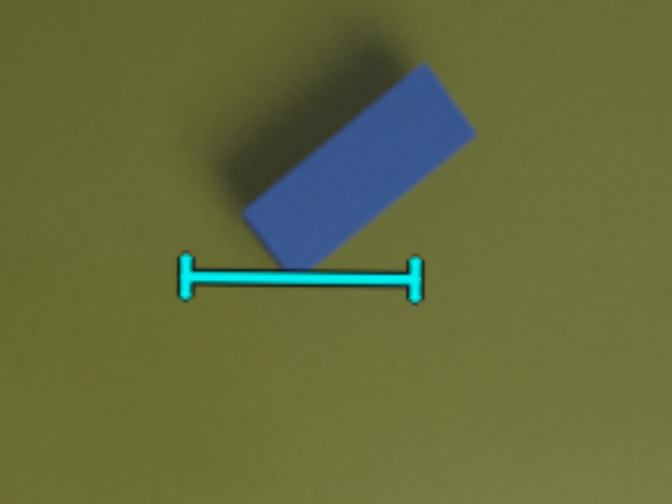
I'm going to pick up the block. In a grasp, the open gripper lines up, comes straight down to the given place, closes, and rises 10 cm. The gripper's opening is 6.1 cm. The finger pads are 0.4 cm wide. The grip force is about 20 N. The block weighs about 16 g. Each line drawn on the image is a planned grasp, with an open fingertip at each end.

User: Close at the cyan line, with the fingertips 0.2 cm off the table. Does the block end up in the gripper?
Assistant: No
